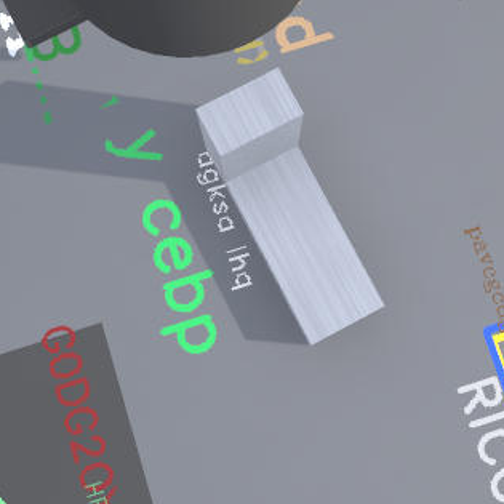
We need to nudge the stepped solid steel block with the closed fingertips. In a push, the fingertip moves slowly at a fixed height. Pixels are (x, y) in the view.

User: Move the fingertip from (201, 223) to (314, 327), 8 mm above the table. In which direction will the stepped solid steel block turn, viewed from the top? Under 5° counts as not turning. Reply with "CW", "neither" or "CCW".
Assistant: CCW
